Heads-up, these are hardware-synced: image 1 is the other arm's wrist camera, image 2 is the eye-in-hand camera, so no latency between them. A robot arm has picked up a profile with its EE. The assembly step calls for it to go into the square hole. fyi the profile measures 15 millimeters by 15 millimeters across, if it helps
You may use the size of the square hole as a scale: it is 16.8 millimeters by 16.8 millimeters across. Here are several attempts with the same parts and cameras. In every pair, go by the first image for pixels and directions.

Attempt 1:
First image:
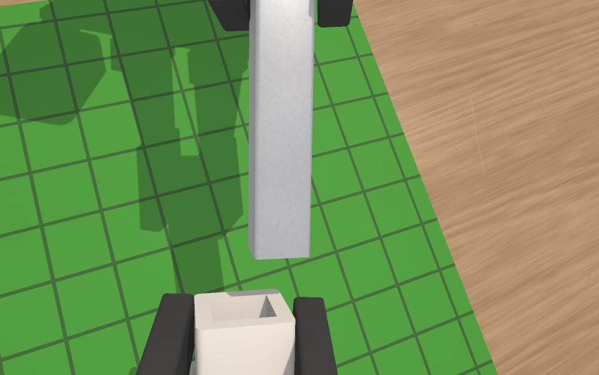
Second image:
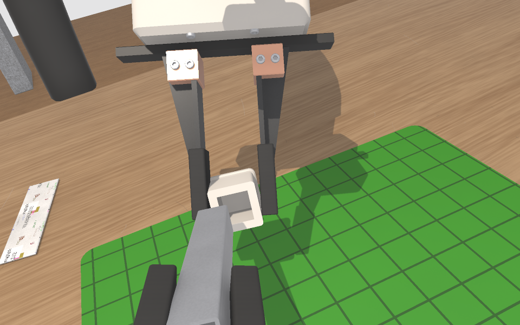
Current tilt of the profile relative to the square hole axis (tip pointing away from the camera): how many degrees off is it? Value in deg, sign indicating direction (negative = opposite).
0
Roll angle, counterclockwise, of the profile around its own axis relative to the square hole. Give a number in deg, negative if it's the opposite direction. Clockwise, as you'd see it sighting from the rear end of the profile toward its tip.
-1
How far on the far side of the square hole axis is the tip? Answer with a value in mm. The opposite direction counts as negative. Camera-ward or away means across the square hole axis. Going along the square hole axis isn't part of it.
0.7
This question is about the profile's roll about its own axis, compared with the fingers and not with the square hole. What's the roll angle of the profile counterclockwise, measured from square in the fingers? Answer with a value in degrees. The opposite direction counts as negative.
16
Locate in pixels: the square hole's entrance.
x=241, y=306

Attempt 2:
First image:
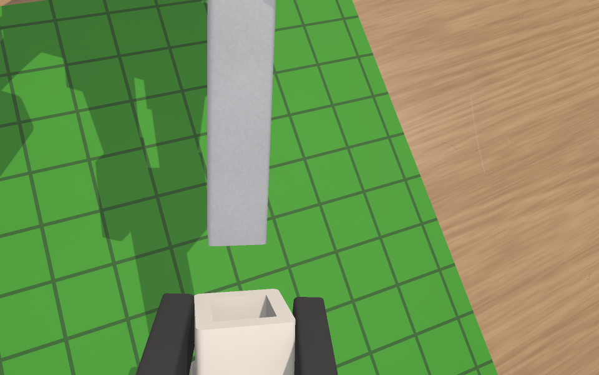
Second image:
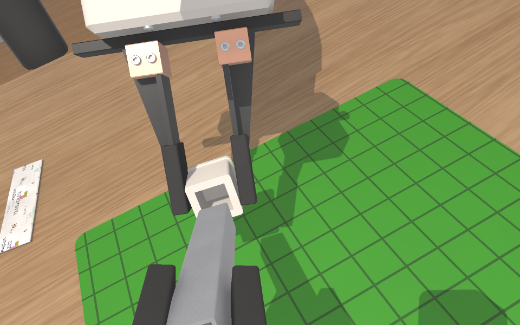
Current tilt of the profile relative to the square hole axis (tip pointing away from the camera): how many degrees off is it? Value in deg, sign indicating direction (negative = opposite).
9
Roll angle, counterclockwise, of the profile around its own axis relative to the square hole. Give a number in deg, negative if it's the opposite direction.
-1
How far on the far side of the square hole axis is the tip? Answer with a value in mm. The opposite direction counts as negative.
0.3
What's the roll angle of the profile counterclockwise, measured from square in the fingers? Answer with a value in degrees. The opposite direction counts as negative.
21
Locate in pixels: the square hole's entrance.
x=241, y=306

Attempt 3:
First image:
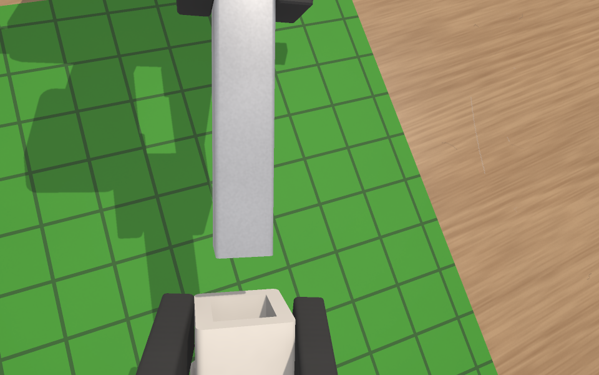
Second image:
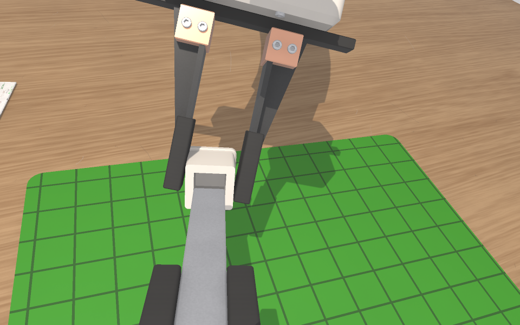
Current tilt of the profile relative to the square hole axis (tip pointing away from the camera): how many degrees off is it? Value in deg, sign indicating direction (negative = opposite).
0
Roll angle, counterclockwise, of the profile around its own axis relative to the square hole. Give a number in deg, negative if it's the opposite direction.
0
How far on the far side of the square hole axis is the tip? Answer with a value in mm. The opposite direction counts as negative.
0.0
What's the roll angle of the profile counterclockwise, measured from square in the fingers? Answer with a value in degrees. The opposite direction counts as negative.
0
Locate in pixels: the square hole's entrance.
x=241, y=306
